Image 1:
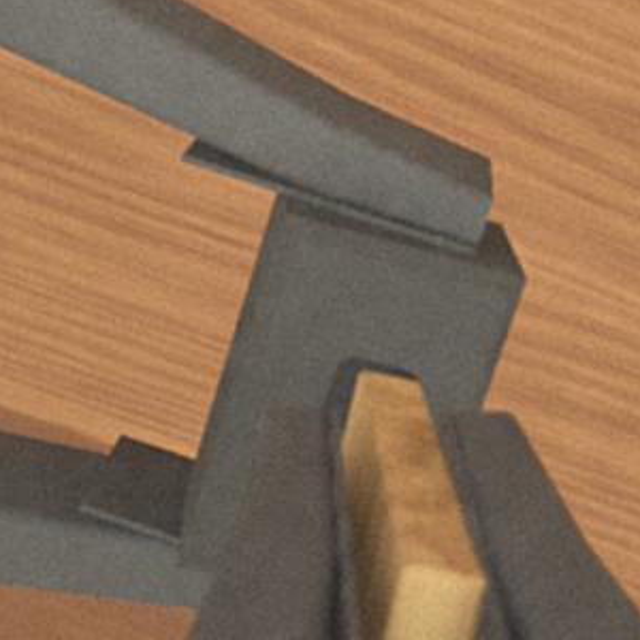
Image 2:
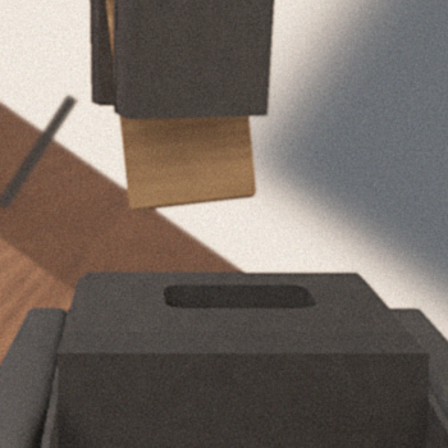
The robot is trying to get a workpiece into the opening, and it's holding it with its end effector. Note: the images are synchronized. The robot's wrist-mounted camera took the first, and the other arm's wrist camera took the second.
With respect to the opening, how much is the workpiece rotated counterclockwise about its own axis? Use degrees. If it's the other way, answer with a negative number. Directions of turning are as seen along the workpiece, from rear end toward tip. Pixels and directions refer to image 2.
2.8
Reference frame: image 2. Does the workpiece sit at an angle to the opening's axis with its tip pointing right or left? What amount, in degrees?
Right, 6.0°
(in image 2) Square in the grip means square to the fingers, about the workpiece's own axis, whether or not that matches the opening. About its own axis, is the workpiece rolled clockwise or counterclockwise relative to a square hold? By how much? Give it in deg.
Clockwise, 12.0°
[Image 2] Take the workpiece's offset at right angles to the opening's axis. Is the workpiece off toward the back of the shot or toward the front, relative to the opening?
Toward the front
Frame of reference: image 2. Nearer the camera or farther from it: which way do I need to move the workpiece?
Farther from it.
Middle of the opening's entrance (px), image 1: [355, 445]
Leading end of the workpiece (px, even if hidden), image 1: [370, 454]
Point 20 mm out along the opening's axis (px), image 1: [370, 576]
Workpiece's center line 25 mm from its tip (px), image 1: [403, 617]
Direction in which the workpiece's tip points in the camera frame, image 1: [-0.04, -0.11, 0.99]
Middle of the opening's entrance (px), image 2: [237, 296]
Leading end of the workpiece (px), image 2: [191, 200]
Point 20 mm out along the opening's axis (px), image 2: [239, 124]
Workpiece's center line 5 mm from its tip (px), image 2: [187, 157]
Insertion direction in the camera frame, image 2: [0.00, 1.00, 0.07]
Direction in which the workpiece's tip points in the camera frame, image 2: [0.11, 0.99, 0.09]
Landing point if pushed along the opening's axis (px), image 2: [191, 299]
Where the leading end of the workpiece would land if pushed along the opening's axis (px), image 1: [361, 389]
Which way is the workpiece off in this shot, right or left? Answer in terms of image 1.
It's off to the right.
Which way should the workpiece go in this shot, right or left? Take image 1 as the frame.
It should go left.
